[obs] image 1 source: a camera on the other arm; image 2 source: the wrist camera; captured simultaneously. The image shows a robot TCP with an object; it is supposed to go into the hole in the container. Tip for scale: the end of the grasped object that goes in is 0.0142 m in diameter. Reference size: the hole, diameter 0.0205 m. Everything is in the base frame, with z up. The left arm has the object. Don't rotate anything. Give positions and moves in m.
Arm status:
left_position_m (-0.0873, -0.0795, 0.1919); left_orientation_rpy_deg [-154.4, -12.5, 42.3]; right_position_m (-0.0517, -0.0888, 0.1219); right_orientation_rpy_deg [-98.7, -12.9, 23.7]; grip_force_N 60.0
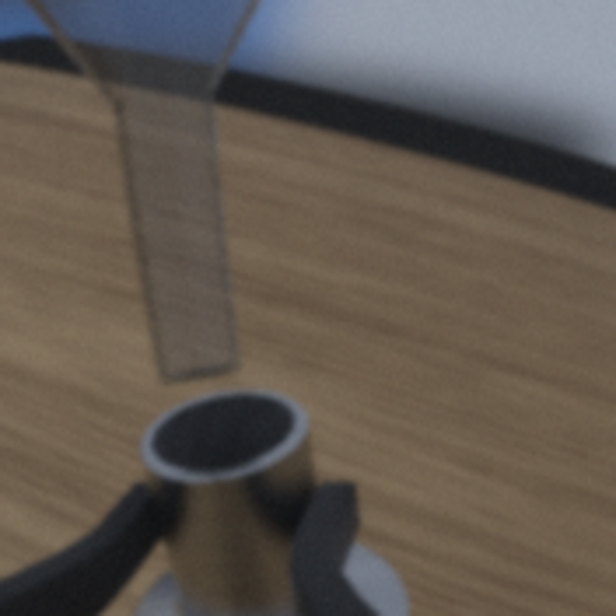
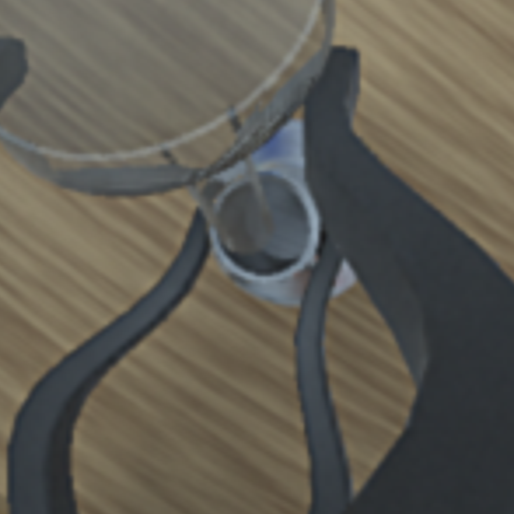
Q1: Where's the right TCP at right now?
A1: (-0.0517, -0.0888, 0.1219)
